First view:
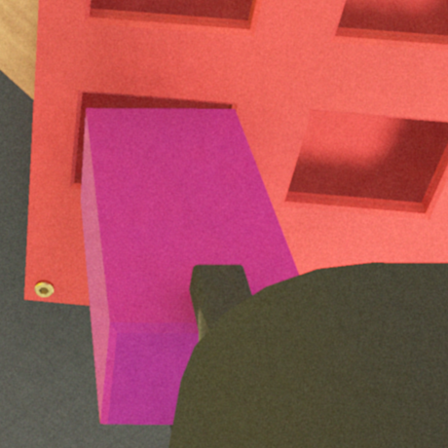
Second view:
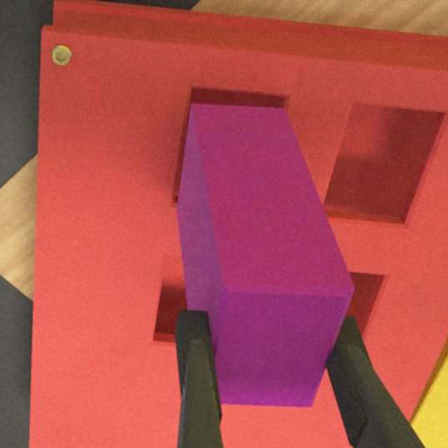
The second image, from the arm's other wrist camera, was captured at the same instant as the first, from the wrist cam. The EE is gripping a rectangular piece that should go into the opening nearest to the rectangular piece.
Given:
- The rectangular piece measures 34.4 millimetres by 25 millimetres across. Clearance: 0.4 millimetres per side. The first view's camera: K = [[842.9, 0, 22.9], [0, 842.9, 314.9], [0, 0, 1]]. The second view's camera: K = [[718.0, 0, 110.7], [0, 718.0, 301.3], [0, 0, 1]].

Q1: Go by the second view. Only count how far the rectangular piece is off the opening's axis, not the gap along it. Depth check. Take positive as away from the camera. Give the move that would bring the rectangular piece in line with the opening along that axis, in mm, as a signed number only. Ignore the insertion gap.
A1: -1.0

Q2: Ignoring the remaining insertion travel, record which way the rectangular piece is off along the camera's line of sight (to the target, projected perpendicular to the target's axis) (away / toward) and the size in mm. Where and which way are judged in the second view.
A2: Away, 1.0 mm

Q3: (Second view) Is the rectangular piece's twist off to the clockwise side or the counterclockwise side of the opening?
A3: counterclockwise

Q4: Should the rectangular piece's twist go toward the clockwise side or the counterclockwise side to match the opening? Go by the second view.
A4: clockwise

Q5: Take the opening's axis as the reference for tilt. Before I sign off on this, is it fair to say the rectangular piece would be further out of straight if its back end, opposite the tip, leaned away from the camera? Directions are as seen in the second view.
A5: Yes

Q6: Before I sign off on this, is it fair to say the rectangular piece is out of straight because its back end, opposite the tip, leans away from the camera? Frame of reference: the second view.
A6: Yes
